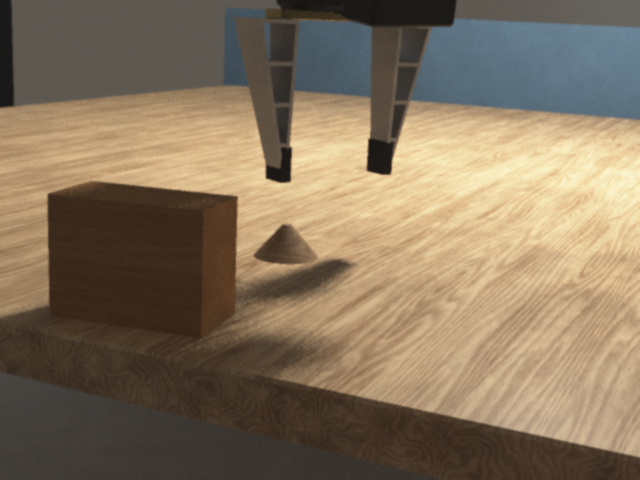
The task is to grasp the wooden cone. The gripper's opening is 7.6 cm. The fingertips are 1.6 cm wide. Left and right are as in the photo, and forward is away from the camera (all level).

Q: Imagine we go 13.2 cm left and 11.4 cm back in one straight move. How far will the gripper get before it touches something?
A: About 12.2 cm
